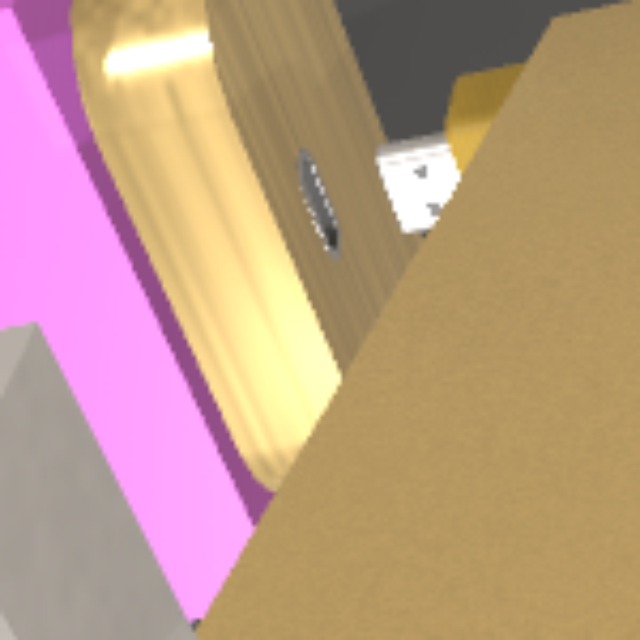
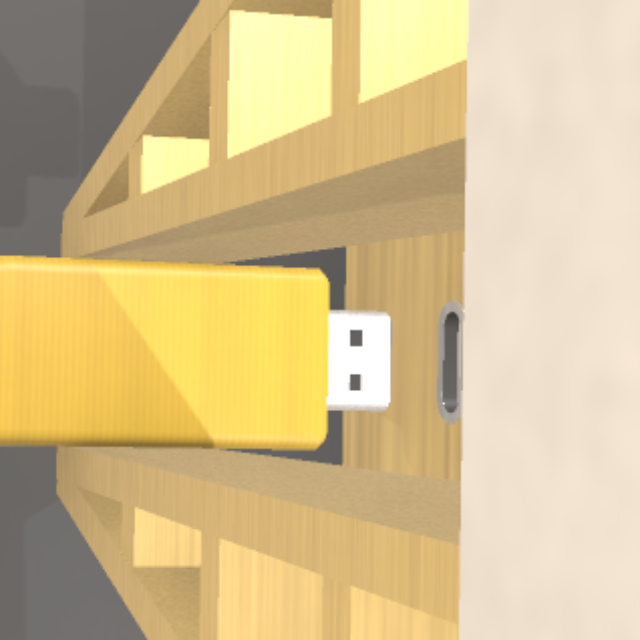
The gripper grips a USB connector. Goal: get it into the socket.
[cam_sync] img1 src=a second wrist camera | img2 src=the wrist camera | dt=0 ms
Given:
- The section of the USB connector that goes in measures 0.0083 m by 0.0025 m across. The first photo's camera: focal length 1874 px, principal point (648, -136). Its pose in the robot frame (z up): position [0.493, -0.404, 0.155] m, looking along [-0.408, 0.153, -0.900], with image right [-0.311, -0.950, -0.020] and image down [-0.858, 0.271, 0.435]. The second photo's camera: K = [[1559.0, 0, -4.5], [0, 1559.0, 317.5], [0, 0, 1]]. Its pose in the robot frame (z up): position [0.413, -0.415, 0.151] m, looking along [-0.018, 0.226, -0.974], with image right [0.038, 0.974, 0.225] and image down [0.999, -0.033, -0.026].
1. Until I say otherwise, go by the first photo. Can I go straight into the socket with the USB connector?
Yes. It's lined up and straight, so push it straight in.
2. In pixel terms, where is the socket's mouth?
(319, 204)
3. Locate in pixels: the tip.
(390, 190)
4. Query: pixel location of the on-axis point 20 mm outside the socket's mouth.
(557, 156)
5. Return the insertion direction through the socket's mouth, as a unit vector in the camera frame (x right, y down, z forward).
[-0.97, 0.22, 0.13]
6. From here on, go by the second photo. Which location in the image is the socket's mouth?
(451, 362)
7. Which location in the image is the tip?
(385, 361)
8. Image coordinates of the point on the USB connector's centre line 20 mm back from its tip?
(157, 355)
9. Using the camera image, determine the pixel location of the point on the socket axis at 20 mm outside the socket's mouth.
(228, 356)
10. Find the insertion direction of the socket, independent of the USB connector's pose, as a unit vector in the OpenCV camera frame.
[0.97, 0.03, 0.22]
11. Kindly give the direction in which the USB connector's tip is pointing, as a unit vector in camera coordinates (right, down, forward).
[0.97, 0.03, 0.22]
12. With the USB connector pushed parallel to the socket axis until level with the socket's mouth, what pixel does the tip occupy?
(452, 363)
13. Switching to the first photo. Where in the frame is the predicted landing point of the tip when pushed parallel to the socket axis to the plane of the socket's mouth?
(319, 204)
